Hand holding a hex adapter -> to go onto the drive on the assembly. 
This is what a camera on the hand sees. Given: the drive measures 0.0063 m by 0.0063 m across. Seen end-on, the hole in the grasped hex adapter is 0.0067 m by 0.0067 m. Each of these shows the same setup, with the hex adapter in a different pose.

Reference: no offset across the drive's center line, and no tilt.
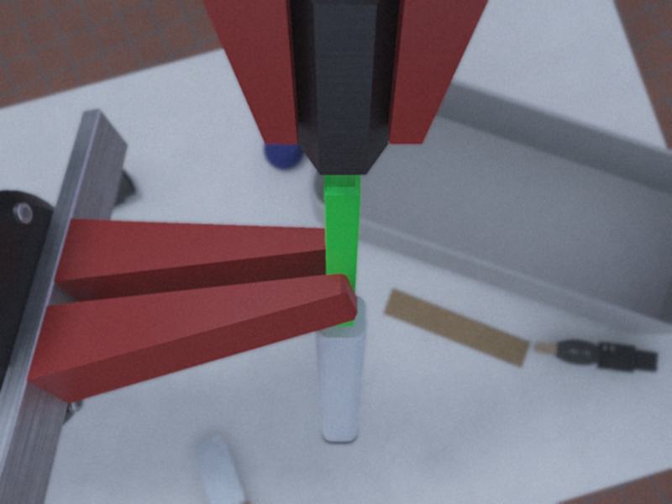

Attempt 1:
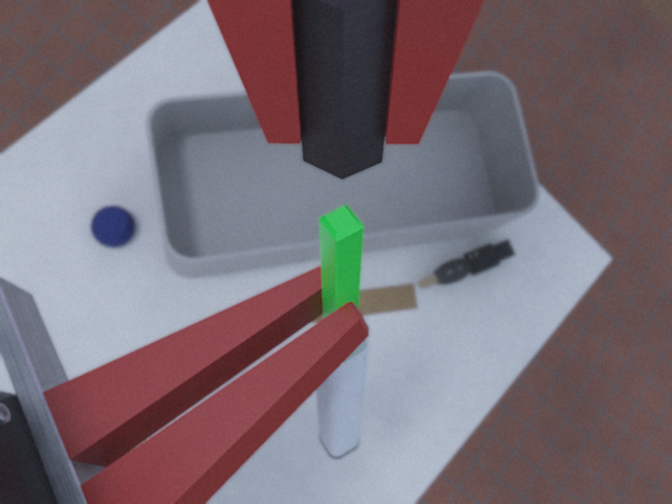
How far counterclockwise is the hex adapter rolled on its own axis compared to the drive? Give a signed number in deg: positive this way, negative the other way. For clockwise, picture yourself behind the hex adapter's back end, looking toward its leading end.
-3
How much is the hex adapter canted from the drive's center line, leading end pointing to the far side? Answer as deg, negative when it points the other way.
0
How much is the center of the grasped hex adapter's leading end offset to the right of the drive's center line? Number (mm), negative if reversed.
0
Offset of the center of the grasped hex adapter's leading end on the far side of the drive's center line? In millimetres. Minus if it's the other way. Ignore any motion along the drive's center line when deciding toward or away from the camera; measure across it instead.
2
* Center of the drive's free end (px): (341, 219)
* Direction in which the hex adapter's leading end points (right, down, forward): [0.00, 0.53, 0.85]

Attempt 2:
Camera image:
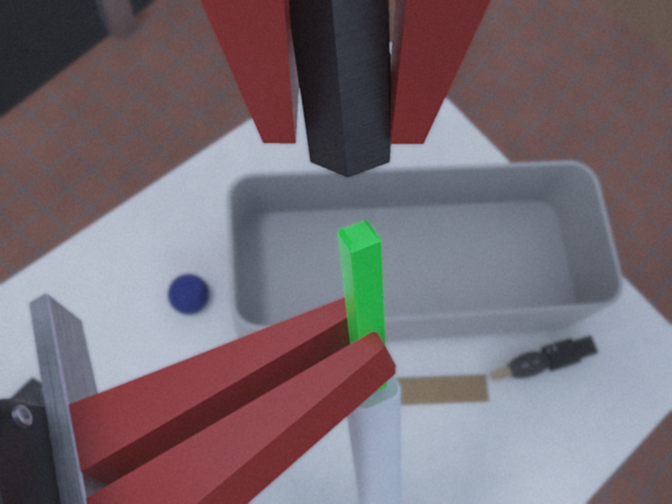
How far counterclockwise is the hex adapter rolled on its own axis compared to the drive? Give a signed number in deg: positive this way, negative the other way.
0
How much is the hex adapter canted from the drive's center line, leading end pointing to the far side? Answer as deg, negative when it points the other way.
0
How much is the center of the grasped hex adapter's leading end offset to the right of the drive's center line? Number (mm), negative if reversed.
0
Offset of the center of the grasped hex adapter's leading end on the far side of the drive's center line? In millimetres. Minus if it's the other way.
0
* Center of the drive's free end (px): (358, 232)
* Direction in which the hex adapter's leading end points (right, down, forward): [0.08, 0.67, 0.74]

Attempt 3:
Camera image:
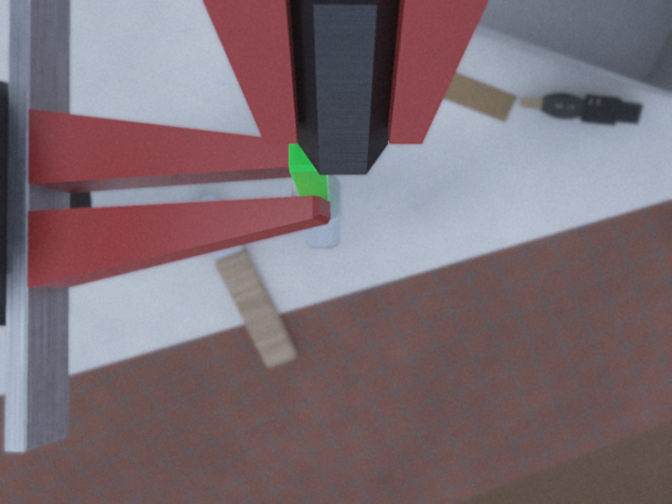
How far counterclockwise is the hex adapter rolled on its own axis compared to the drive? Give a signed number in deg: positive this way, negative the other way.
-2
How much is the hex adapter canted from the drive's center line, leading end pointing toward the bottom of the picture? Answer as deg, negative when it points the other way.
29
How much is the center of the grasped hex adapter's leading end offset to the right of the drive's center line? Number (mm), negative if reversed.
6
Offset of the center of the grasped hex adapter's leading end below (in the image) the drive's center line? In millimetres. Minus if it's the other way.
0
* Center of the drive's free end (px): (307, 151)
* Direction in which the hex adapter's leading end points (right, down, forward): [0.00, 0.53, 0.85]

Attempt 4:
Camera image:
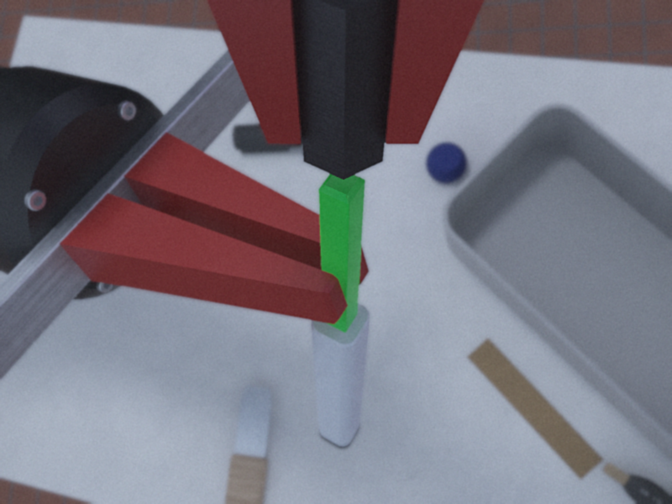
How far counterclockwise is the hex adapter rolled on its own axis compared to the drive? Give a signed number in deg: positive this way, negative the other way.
0
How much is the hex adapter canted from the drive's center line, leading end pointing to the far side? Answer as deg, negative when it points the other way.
0
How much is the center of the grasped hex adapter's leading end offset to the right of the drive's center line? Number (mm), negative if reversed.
0
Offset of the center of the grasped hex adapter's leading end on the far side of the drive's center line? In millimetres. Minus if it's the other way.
0
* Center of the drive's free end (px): (342, 181)
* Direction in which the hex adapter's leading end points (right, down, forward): [0.00, 0.53, 0.85]

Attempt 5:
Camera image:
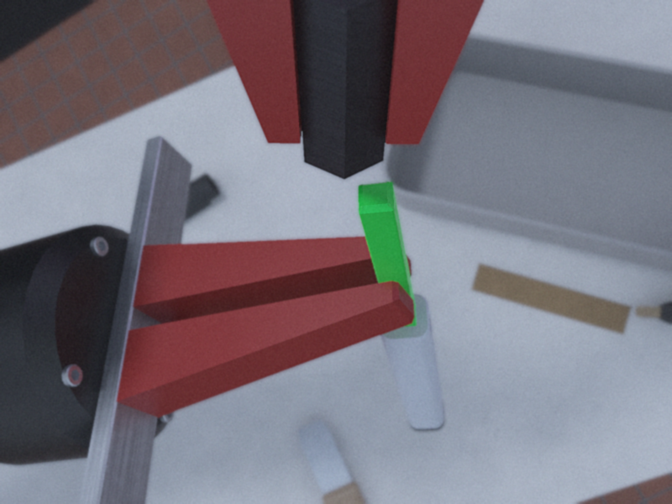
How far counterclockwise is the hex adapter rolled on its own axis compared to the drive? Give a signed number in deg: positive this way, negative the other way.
-28
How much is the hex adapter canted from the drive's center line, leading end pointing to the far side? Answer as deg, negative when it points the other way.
-1
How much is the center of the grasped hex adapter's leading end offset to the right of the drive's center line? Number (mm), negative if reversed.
-3
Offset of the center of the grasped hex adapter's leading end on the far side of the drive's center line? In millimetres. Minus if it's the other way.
3
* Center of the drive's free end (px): (374, 194)
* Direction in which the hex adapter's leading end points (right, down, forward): [0.00, 0.53, 0.85]

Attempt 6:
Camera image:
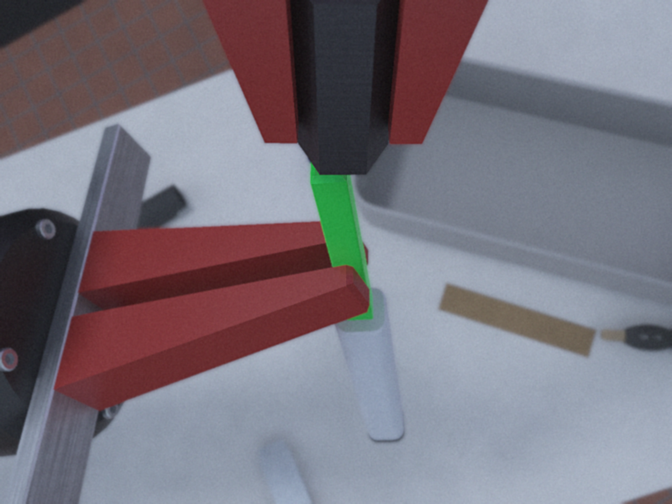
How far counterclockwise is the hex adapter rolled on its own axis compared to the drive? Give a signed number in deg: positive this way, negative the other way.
0
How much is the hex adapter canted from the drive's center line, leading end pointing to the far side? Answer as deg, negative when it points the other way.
2
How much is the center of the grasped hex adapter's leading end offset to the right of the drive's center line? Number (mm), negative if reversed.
3
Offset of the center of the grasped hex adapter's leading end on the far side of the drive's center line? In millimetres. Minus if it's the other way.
-1
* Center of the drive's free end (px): (327, 164)
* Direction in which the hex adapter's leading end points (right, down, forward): [0.00, 0.53, 0.85]

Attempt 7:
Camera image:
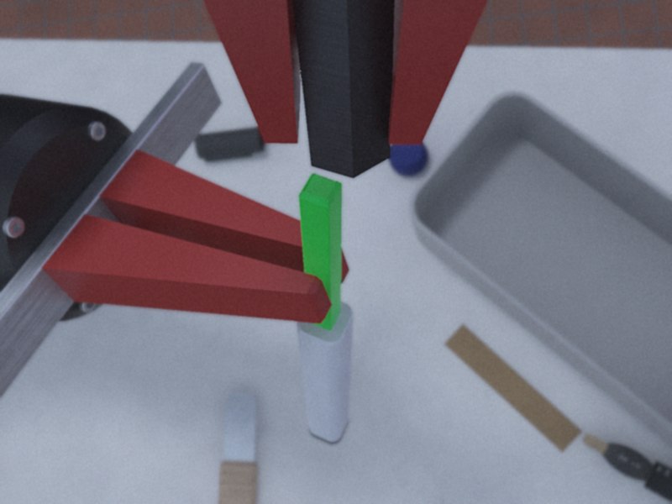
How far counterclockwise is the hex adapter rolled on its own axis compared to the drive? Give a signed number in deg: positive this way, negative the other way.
0
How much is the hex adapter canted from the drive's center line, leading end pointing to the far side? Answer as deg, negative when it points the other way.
-5
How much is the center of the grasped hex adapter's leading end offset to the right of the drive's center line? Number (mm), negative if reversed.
5
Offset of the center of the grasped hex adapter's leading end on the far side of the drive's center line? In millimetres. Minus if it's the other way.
-3
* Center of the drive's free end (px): (320, 186)
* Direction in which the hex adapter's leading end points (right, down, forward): [0.05, 0.60, 0.80]
